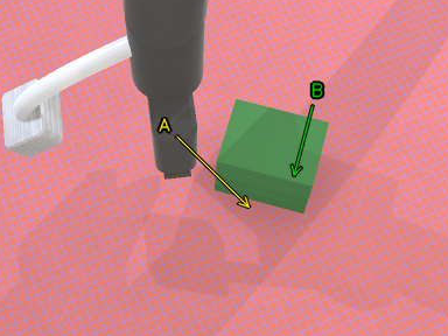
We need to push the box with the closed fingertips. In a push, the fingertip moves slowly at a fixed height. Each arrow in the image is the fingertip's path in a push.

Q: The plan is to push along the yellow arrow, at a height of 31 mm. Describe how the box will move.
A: It slides, and turns counterclockwise by about 45° (seen from above).
